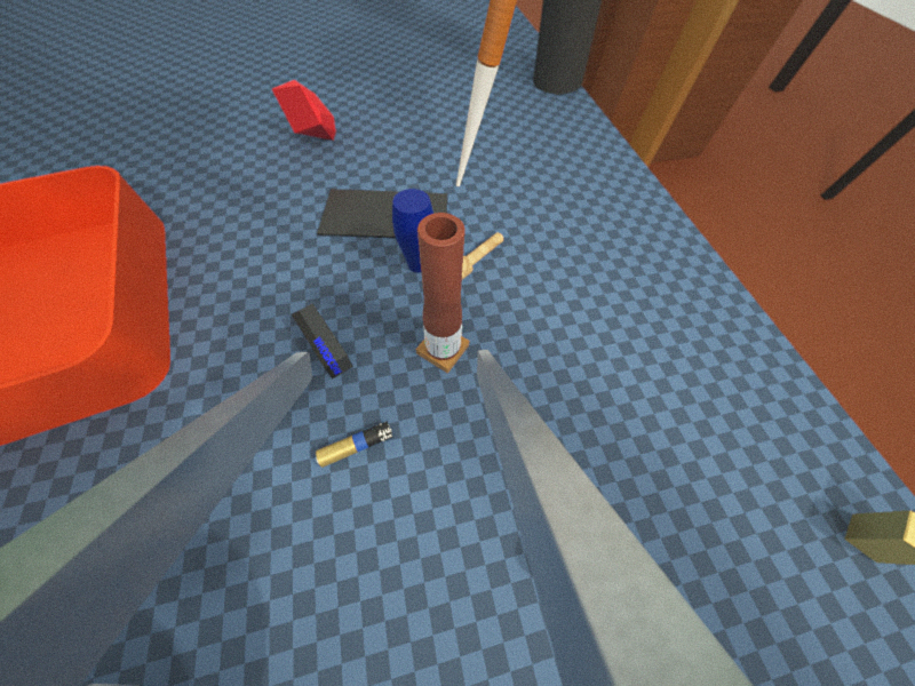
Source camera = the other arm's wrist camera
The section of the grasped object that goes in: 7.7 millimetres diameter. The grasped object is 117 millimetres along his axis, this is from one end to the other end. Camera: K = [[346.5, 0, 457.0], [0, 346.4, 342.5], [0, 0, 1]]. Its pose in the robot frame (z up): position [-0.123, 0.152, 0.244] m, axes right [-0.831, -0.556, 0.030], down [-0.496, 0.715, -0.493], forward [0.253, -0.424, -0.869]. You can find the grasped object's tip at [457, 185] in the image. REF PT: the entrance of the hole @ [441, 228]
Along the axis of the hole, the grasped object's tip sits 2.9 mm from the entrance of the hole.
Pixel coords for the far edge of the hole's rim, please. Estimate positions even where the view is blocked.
[441, 217]

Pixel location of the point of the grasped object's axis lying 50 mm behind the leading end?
[489, 56]

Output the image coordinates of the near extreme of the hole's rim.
[440, 239]

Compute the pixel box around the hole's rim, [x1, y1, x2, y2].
[425, 217, 457, 239]

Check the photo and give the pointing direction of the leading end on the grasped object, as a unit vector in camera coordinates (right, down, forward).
[-0.22, 0.52, 0.82]

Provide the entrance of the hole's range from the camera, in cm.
15.9 cm

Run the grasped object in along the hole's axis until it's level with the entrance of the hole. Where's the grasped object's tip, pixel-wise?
[457, 190]

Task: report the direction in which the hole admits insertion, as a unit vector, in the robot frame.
[0.00, 0.00, -1.00]

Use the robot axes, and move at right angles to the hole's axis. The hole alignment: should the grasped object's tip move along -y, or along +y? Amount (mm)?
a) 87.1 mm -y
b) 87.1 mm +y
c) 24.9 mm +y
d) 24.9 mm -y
c

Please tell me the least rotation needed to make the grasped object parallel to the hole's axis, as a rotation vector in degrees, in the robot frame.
[-8, 8, 0]

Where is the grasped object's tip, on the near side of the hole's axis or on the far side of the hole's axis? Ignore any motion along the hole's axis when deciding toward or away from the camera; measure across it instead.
far side

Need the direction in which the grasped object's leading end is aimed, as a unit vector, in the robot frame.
[0.13, 0.15, -0.98]

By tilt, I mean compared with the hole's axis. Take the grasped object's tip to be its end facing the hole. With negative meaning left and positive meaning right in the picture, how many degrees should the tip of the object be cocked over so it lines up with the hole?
11°

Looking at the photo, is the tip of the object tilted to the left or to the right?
To the left.

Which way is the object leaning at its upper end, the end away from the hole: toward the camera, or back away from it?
Back away from it
